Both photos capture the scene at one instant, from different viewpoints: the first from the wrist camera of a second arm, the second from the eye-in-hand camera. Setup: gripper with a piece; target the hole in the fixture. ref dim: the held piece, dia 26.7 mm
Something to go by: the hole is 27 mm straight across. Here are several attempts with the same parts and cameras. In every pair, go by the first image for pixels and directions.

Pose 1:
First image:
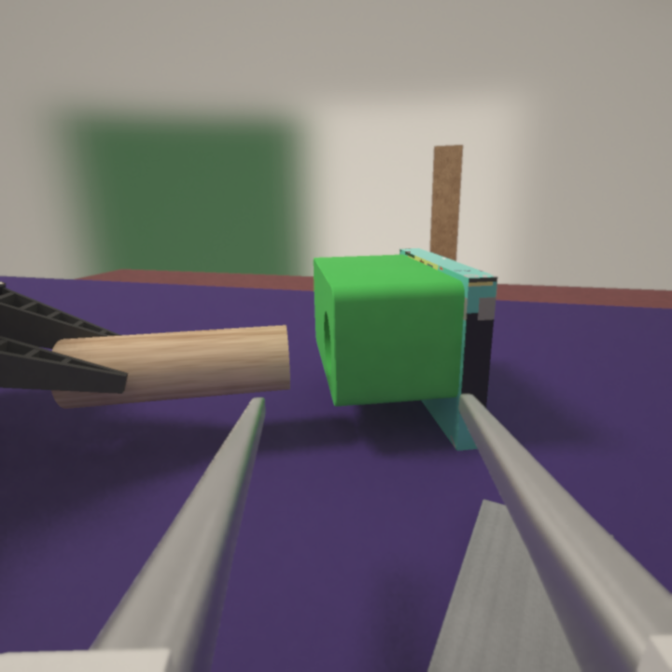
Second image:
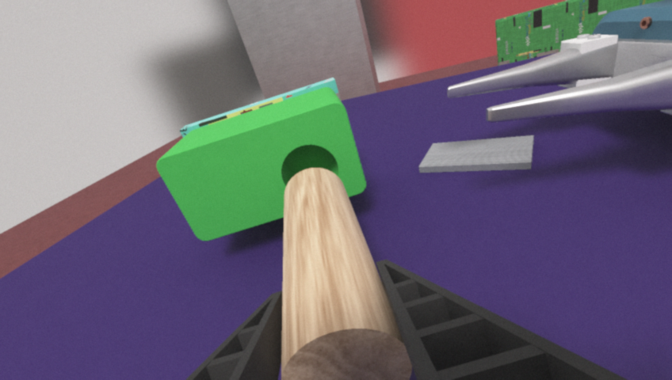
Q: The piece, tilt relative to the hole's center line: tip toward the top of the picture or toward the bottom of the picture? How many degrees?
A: Up, 1°
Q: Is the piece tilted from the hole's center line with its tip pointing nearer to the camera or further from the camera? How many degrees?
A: Further, 2°
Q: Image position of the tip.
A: (287, 357)

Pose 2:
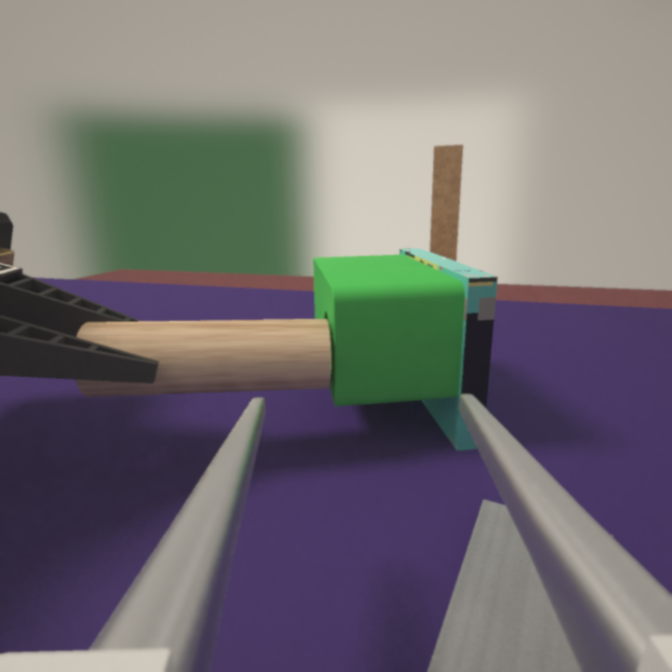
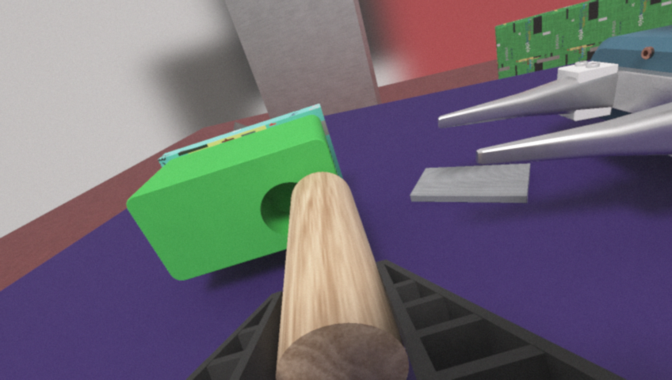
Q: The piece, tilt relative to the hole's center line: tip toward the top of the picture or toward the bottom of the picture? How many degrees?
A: Down, 2°
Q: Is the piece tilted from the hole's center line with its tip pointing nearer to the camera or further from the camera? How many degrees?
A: Further, 1°
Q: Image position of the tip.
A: (326, 353)

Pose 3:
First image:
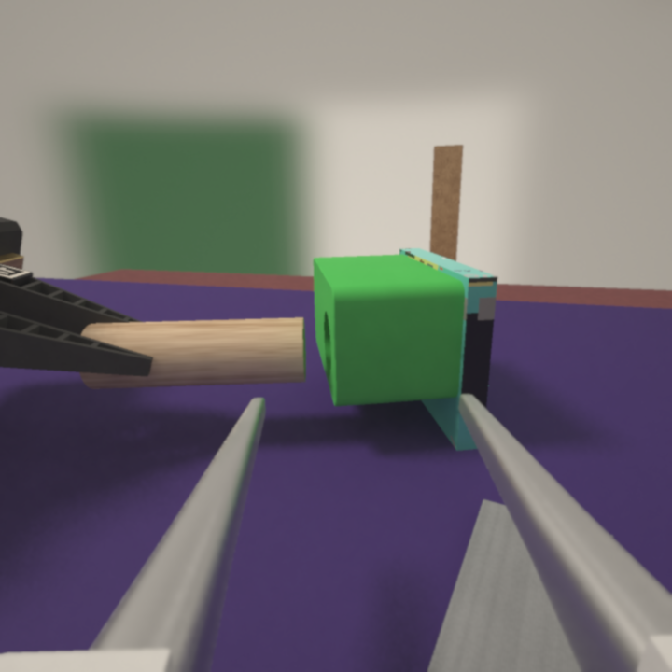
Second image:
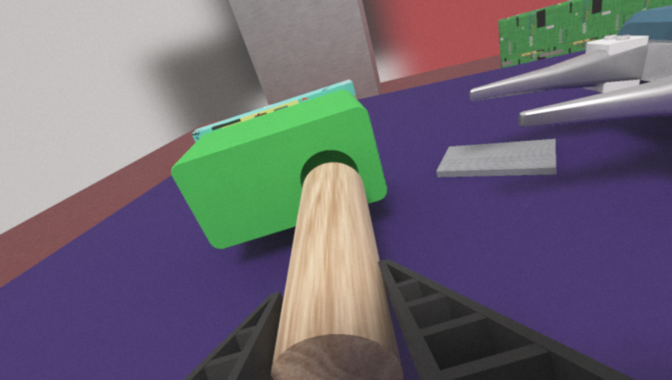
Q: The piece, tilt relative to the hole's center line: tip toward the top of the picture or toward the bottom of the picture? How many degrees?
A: Down, 2°
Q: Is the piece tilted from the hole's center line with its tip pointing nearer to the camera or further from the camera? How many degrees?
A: Nearer, 5°
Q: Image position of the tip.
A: (304, 349)

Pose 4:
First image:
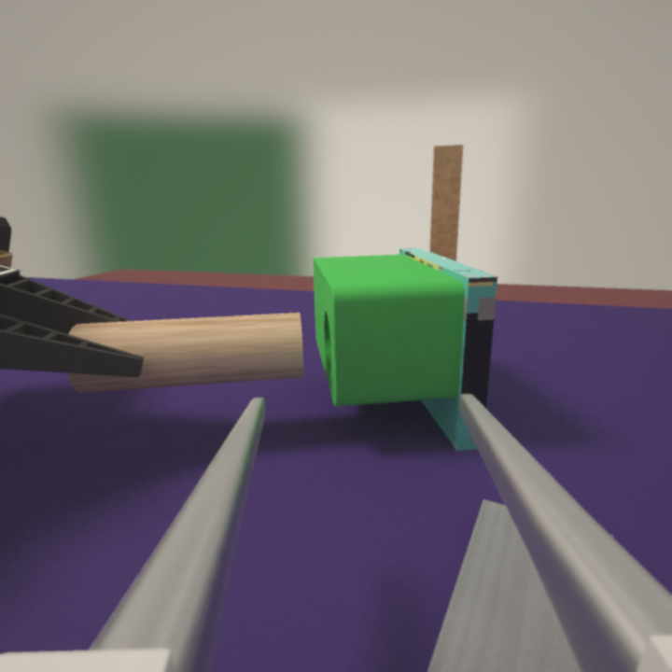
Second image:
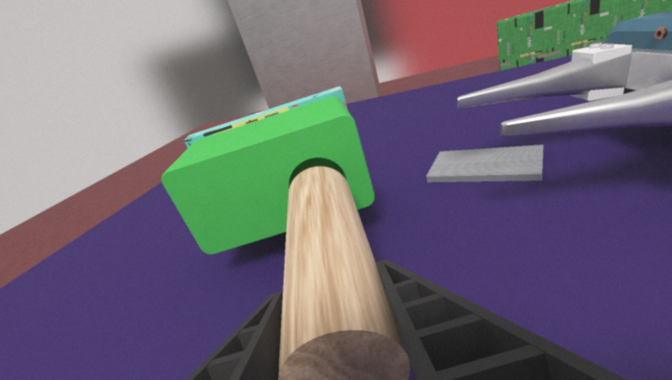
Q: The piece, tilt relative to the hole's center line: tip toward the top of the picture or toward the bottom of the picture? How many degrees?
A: 0°
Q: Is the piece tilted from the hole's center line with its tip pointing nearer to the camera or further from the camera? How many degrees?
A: 0°
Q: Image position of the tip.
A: (301, 345)

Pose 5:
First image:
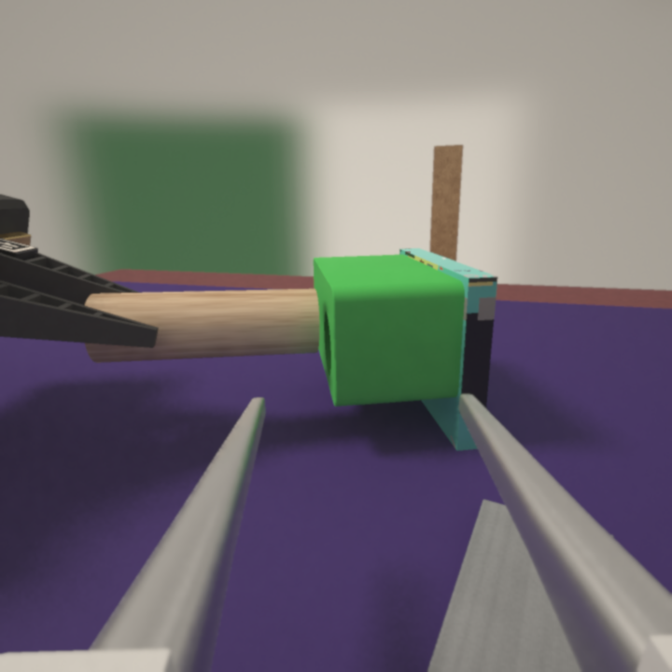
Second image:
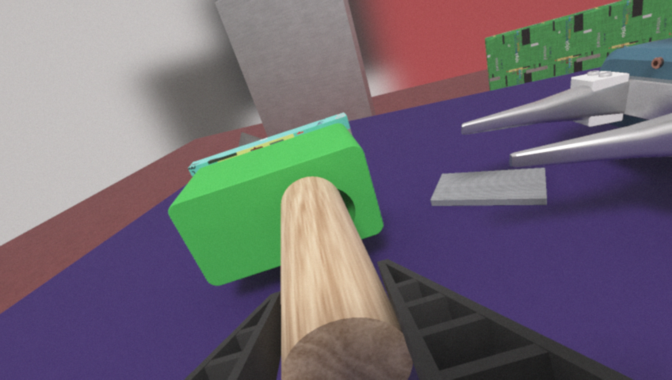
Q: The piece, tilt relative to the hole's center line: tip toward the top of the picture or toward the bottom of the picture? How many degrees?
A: Down, 1°
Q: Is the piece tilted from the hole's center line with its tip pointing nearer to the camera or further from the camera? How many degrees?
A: Further, 2°
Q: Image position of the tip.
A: (315, 321)

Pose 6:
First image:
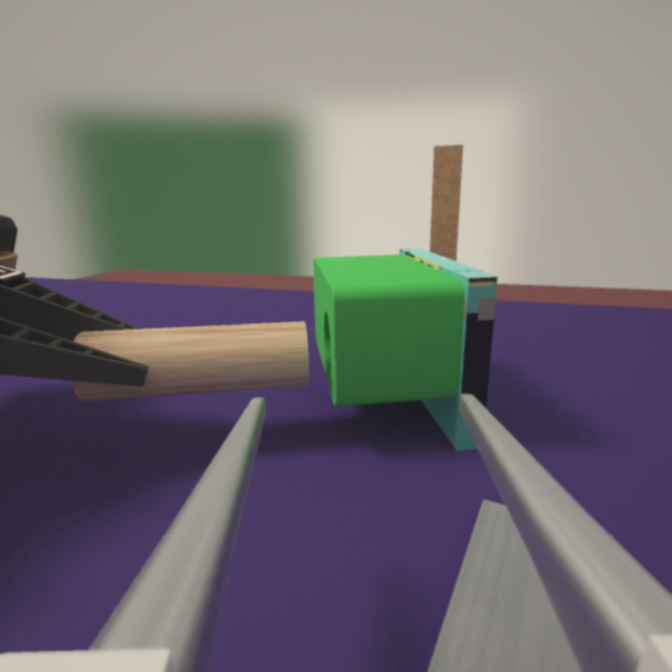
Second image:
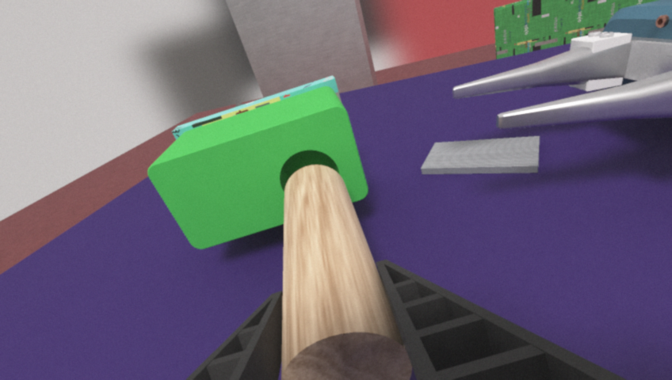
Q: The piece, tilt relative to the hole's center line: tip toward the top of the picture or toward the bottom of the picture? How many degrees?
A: 0°
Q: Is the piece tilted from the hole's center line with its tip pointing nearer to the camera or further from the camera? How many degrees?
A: Further, 1°
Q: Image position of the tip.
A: (306, 353)
